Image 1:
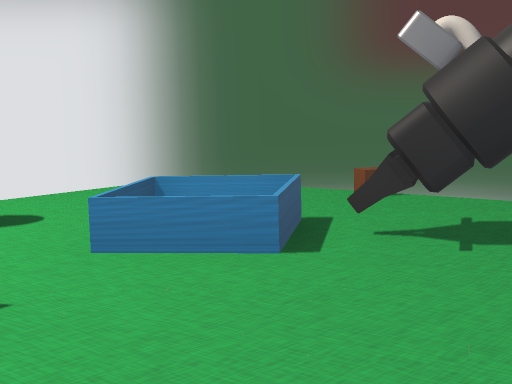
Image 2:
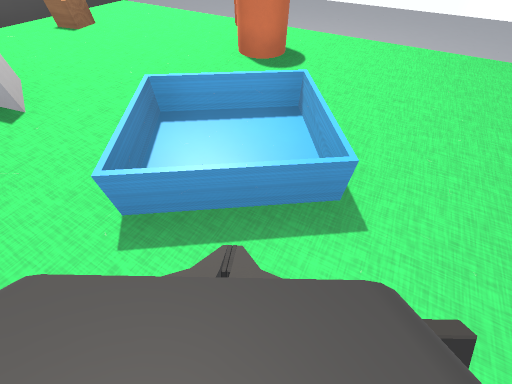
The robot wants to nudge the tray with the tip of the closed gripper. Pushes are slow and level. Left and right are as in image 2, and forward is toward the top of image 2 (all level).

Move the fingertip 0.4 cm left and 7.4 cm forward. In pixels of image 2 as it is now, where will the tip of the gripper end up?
[234, 155]

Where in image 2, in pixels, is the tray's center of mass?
[231, 136]

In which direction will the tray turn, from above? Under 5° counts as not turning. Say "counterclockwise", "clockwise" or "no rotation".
no rotation

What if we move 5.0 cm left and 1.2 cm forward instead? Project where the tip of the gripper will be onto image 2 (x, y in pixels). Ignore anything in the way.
[136, 235]

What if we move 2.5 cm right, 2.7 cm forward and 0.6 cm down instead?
[280, 216]

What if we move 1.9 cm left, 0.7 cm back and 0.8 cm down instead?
[193, 278]

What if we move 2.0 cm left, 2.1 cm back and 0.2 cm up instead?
[179, 303]
